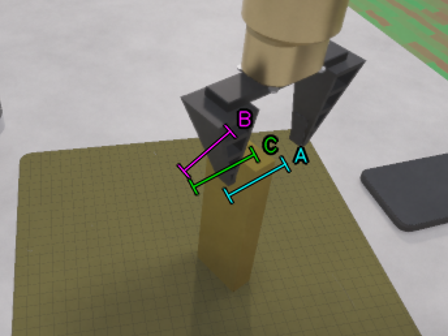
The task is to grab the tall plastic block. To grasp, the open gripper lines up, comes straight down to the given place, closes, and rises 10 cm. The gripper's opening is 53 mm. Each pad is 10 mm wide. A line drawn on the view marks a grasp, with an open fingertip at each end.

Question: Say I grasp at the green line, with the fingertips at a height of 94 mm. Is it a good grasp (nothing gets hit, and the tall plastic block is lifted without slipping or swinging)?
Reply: Yes
